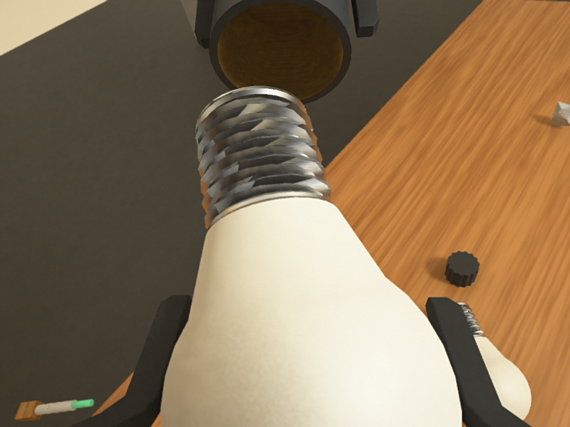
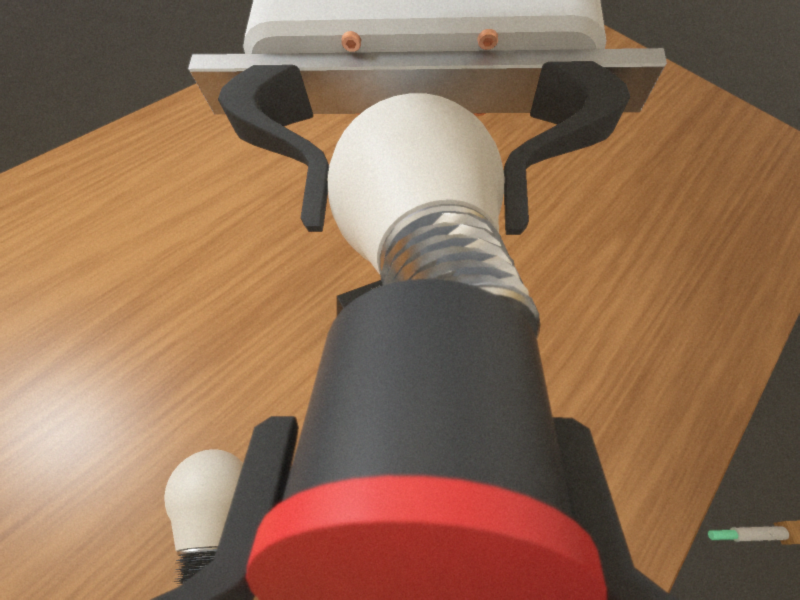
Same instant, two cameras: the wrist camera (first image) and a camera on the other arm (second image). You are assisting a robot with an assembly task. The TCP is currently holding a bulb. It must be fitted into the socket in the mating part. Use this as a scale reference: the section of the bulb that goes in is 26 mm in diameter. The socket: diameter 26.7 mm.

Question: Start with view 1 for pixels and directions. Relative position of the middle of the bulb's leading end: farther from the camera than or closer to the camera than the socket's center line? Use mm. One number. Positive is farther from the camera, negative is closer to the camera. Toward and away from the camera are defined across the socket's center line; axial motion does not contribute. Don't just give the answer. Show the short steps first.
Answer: View 1: leading end at [252, 126], socket at [280, 60]
View 2: leading end at [470, 345], socket at [430, 362]
Let g be the gap along the axis, d the offset away from view 1's camera, and s the offset to the right in view 1
s ≈ -5.4 mm
In view 1 it looks 13.8 mm out along the axis: 0.69 g + 0.72 d + 0.03 s = 13.8
In view 2 it looks 3.1 mm out along the axis: 0.74 g - 0.67 d - 0.1 s = 3.1
Solving: g = 11.3 mm, d = 8.6 mm
Answer: 8.6

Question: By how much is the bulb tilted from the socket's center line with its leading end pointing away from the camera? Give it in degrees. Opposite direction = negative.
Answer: 4

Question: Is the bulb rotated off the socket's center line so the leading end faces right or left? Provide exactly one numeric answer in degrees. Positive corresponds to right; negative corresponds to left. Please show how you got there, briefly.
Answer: Leading end at [252, 126]
50 mm back along its center line: [301, 364]
If it were straight, that would be at [236, 370]
The difference has a component of 63.5 px right
At about 5.99 px/mm, that's 63.5 / 5.99 = 10.6 mm
Its rear end leans asin(10.6 / 50) = 12° that way, so its leading end points left
Answer: -12

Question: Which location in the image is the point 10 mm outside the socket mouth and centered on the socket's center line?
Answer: [279, 97]

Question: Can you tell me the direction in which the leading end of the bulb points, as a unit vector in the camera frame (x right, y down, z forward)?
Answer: [-0.20, -0.89, 0.42]

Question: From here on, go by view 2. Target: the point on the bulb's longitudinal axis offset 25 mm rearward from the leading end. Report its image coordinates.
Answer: [439, 257]

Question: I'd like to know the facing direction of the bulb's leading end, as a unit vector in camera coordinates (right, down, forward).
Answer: [0.15, 0.67, -0.73]

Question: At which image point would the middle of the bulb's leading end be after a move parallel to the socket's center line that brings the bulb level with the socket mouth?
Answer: [473, 398]

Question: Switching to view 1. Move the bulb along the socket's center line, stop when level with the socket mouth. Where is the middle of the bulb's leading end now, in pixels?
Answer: [255, 87]
